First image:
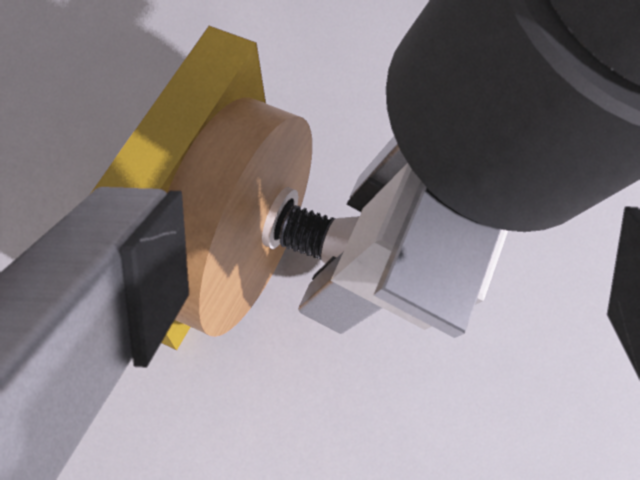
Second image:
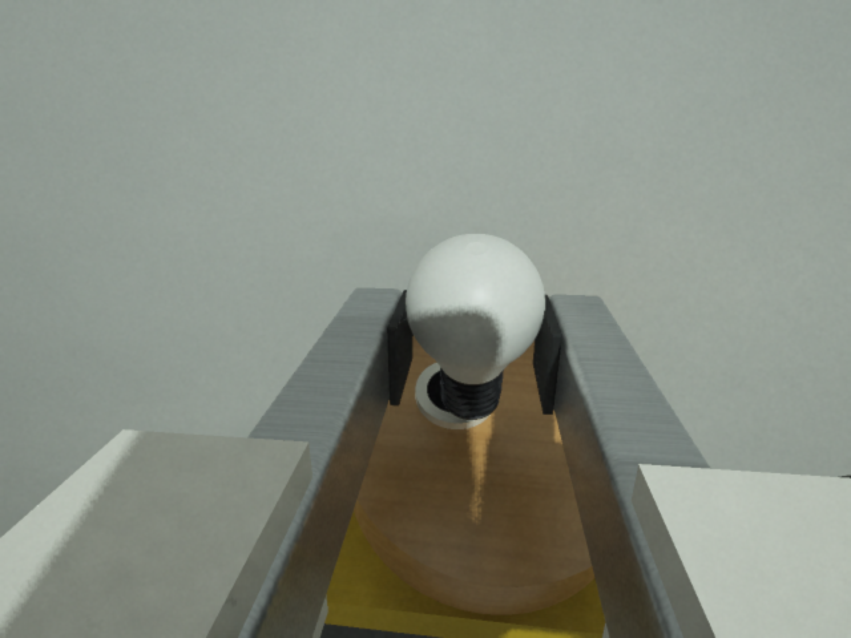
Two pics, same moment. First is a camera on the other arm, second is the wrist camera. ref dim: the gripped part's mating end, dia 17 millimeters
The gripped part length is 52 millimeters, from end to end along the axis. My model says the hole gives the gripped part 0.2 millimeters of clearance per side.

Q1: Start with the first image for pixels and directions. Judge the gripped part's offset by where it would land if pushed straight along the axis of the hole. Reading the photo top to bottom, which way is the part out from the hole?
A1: Toward the bottom
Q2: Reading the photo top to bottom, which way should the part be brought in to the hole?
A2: Toward the top
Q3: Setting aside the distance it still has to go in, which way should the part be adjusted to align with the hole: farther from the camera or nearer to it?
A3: Farther
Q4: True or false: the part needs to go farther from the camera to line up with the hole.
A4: True
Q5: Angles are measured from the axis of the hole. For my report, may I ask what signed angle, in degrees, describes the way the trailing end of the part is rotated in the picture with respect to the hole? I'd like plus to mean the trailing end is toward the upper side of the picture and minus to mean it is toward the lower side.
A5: +4°
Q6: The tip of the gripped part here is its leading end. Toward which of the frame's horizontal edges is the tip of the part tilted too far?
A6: Toward the bottom edge
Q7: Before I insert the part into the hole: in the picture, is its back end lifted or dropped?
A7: Lifted
